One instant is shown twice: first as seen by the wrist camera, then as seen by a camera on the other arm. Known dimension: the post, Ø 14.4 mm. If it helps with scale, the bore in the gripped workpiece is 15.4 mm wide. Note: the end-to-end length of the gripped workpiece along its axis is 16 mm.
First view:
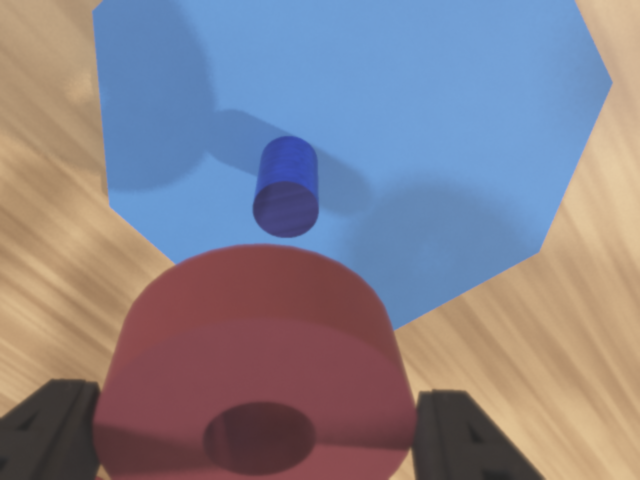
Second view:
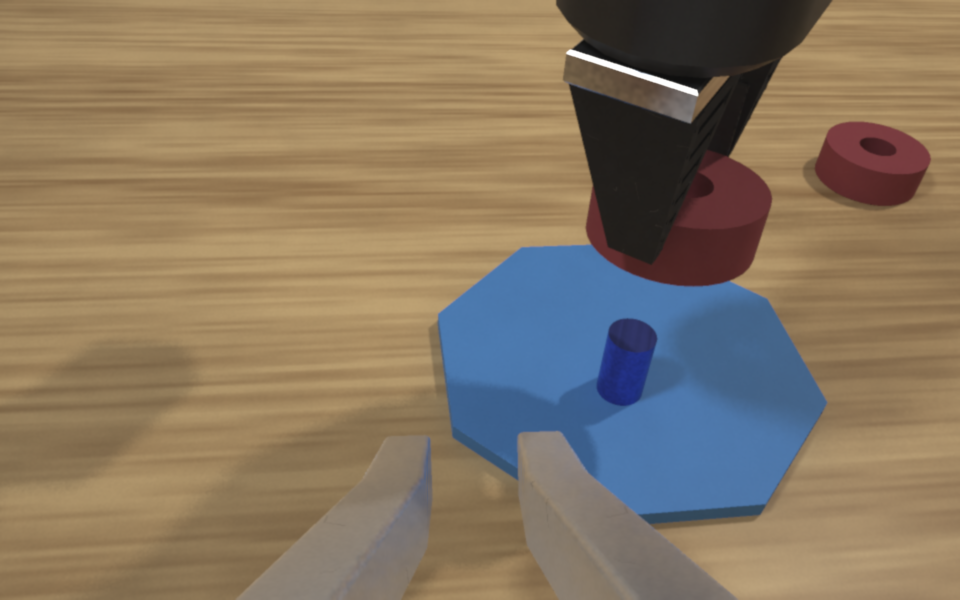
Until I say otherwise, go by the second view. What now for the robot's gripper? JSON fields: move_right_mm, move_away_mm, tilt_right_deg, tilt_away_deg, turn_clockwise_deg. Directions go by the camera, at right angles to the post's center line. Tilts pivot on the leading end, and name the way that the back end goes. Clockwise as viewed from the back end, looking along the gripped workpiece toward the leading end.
{"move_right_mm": -2.9, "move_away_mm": 3.4, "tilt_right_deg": 1, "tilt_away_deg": -5, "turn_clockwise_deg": 0}
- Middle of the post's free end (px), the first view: (285, 210)
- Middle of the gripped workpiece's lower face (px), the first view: (260, 355)
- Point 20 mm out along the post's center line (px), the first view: (281, 266)
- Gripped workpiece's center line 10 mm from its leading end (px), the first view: (260, 404)
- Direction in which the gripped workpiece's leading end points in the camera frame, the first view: [-0.10, -0.53, 0.84]
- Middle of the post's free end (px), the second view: (632, 334)
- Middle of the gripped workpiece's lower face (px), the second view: (668, 237)
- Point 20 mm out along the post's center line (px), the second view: (645, 283)
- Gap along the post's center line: 39.0 mm
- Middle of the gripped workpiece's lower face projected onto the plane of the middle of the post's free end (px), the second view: (640, 345)
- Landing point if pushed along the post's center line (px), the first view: (273, 224)

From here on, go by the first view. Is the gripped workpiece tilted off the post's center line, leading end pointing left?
Yes
